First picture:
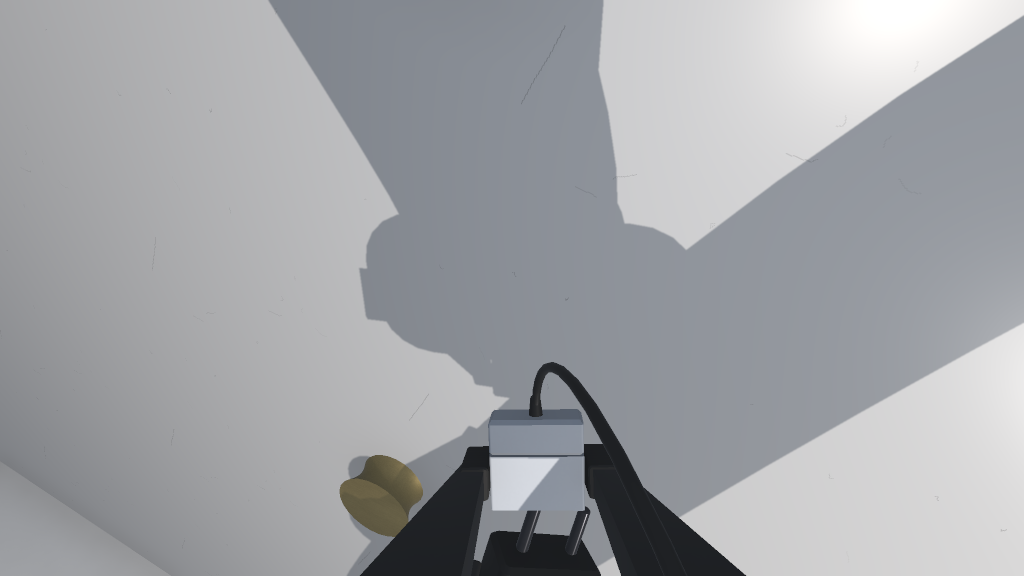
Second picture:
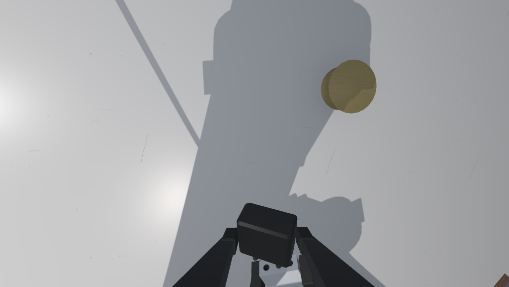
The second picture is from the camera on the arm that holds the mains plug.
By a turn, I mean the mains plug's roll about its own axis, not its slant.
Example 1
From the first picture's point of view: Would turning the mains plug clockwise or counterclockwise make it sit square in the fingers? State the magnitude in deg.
20 degrees clockwise
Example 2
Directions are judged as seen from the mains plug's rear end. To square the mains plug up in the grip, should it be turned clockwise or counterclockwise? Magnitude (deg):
20 degrees counterclockwise
